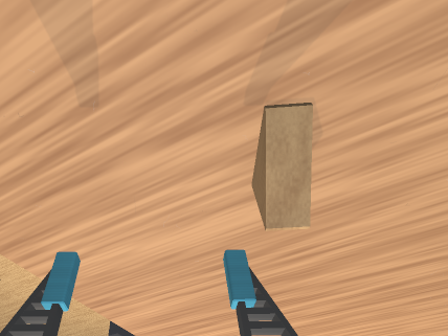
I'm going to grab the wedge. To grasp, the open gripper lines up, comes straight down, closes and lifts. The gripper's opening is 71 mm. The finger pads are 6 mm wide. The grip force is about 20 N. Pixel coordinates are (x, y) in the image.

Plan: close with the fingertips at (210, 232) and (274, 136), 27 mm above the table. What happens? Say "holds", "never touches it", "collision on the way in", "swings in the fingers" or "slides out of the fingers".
never touches it
